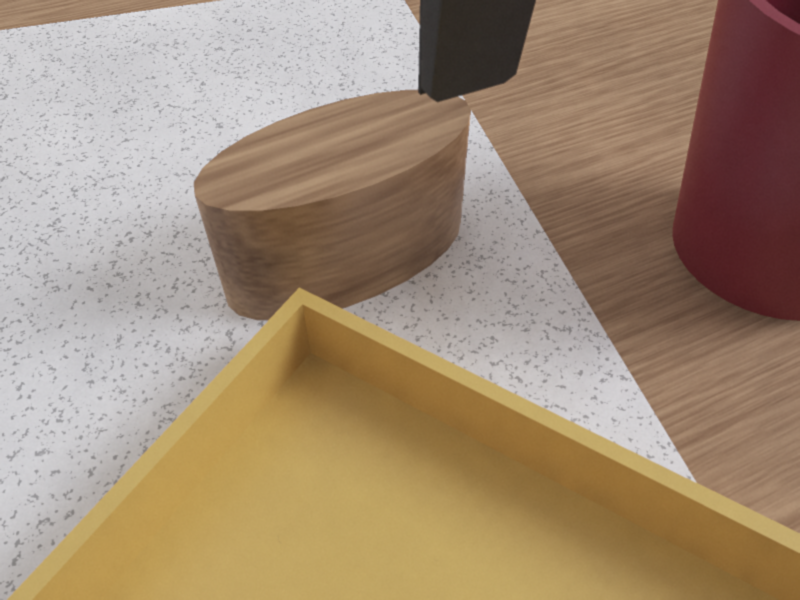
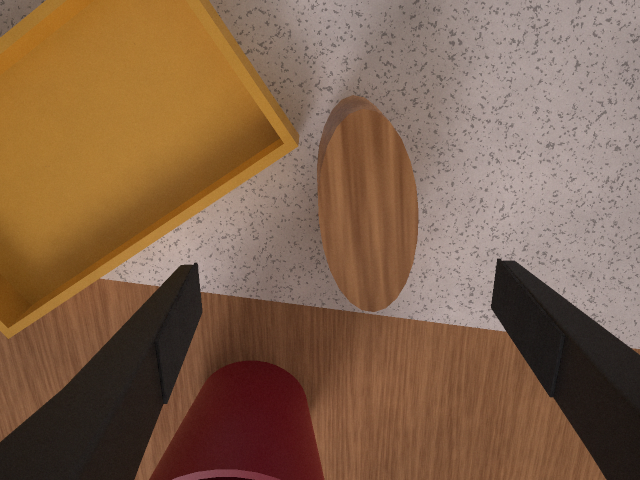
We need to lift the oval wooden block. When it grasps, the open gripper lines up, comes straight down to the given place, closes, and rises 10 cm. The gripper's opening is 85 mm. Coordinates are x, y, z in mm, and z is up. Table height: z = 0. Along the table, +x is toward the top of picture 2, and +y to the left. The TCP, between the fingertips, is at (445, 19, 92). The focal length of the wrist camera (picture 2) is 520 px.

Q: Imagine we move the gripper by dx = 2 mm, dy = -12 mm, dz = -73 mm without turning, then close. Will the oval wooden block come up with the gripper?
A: Yes
